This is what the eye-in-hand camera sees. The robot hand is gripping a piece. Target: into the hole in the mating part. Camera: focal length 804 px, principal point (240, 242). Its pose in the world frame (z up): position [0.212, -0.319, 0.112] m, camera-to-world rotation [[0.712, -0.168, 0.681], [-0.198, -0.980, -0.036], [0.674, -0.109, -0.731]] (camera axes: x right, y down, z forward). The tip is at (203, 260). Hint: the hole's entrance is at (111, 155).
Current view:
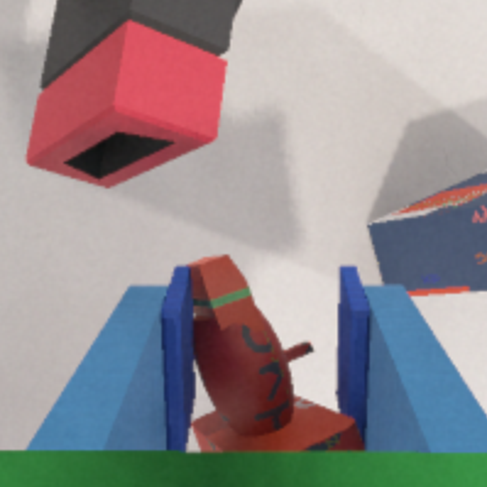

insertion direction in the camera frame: [0.12, -0.97, 0.23]
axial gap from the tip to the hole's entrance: 2.9 mm

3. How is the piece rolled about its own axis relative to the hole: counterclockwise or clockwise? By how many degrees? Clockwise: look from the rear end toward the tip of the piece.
counterclockwise, 19°

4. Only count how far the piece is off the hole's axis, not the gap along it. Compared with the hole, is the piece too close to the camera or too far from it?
Too far

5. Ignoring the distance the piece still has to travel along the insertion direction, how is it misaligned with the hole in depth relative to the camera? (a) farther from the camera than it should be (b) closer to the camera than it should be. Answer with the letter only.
a
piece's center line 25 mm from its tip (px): (271, 446)

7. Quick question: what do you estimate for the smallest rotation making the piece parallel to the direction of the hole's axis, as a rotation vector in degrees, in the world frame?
[6, -2, -31]

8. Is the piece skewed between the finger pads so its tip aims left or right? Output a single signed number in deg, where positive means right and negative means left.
-20

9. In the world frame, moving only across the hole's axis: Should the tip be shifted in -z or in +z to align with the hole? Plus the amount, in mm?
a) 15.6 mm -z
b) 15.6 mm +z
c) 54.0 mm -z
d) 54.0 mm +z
b
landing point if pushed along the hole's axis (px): (206, 238)

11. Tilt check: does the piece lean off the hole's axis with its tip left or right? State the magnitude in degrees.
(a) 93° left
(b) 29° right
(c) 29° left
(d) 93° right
c

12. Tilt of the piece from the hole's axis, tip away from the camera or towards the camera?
towards

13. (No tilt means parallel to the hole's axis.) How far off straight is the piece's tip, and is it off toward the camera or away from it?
14°, toward the camera
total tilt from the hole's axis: 32°
